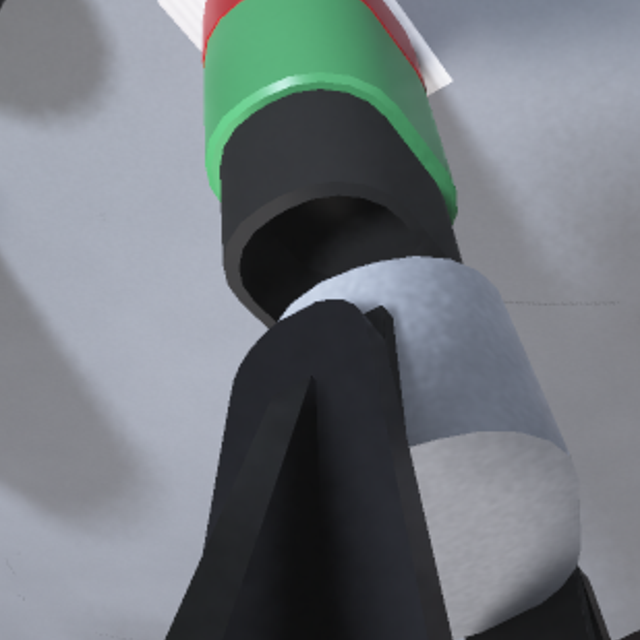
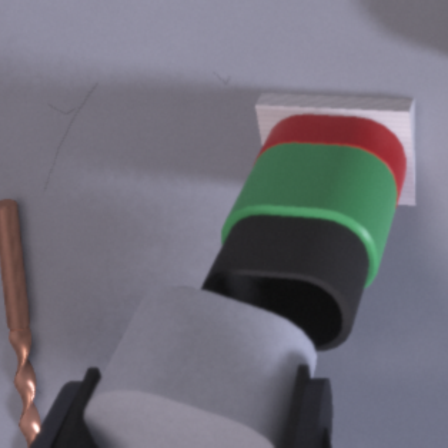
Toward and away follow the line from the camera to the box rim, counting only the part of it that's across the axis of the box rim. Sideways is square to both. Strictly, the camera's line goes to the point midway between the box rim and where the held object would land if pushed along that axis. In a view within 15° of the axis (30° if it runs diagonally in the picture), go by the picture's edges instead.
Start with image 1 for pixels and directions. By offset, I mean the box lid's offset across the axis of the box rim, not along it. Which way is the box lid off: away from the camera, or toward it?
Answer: away
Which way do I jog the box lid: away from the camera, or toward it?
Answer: toward
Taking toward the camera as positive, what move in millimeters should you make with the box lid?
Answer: 5.2 mm
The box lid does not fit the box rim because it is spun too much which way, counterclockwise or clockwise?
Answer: clockwise
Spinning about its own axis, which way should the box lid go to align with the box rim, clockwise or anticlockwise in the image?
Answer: It should go anticlockwise.
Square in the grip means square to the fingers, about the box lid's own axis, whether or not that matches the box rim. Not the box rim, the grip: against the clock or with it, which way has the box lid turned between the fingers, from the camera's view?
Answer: with
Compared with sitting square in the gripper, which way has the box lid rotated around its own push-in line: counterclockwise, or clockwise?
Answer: It has rotated clockwise, by 21 degrees.
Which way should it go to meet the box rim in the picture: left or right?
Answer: Left
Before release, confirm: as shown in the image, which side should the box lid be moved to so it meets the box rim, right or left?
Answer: Left
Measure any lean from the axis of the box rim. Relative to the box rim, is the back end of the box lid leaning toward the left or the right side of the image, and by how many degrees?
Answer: Toward the right side, 5 degrees
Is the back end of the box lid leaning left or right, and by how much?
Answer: Right, 5°
